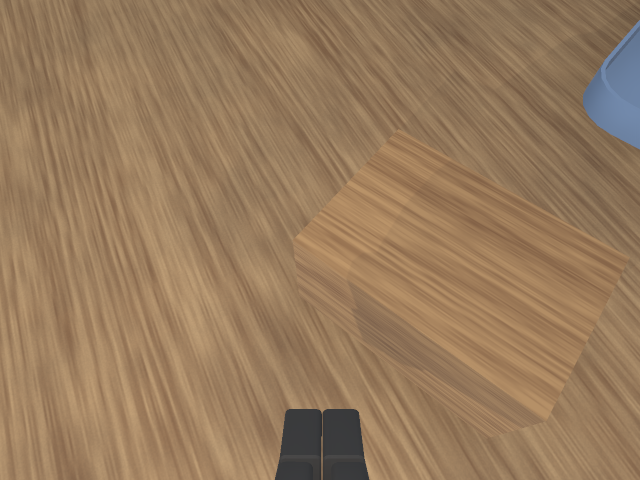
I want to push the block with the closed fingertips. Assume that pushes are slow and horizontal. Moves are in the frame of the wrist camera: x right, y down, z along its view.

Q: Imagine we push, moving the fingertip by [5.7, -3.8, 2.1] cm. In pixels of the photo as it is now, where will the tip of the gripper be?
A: [492, 299]

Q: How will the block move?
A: It slides, and turns counterclockwise by about 35° (seen from above).
